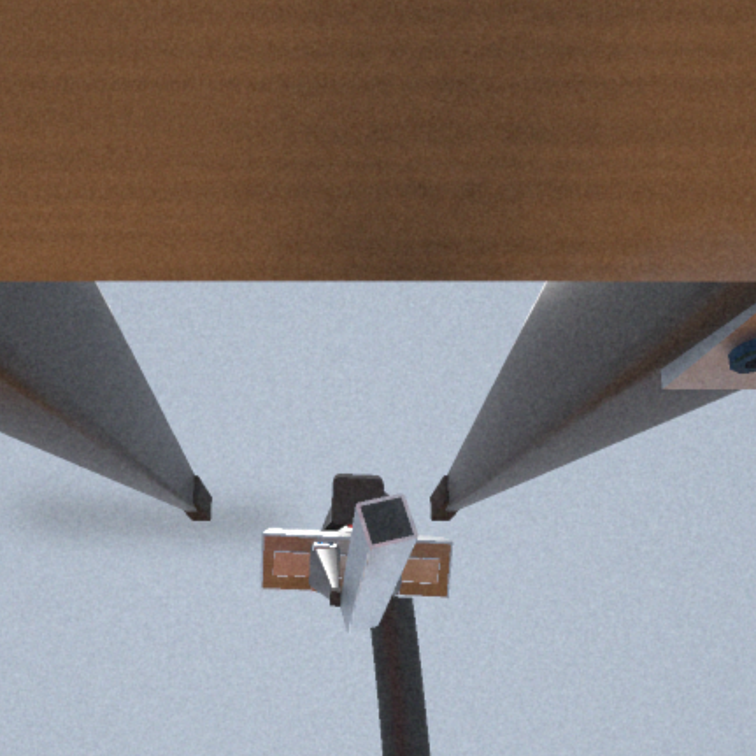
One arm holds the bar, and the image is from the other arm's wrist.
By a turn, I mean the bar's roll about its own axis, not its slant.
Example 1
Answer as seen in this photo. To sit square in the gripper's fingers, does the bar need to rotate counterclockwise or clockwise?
Clockwise

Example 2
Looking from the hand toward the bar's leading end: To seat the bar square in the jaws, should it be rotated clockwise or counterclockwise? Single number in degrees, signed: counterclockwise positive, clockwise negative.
17.5

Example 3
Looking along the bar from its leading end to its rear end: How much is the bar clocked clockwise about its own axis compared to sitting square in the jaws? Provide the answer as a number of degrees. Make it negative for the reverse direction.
-17.5

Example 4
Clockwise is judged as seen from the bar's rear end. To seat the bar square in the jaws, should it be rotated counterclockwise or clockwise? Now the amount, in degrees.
17.5 deg counterclockwise
